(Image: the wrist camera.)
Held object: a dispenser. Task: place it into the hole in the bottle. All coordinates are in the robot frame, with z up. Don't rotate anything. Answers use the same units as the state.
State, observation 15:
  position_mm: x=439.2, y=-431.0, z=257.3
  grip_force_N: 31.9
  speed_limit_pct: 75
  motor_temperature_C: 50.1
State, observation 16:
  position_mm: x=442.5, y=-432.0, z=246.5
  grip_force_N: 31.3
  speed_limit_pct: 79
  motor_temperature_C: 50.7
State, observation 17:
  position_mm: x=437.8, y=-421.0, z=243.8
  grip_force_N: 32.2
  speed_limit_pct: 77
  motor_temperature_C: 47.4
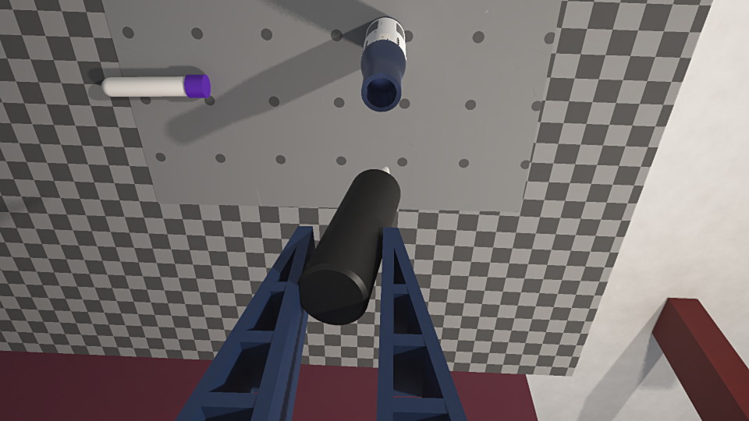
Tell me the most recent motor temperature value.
47.4 C
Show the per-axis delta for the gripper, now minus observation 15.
x=-1.4, y=10.0, z=-13.5
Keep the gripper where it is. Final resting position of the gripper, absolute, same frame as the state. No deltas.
x=437.8, y=-421.0, z=243.8
